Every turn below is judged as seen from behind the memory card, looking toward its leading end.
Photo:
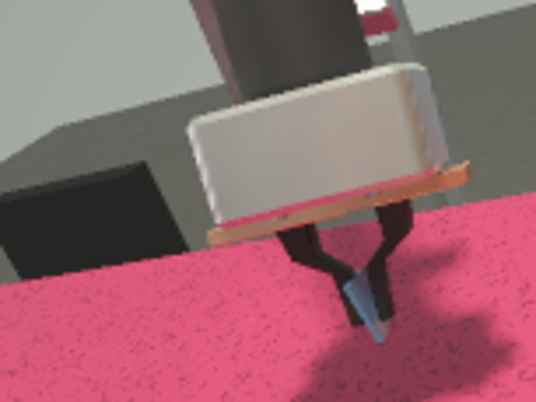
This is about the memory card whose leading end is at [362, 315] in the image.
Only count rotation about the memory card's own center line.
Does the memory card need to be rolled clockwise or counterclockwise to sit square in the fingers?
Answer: counterclockwise
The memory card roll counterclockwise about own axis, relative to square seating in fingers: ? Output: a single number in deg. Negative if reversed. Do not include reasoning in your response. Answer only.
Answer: -15.9
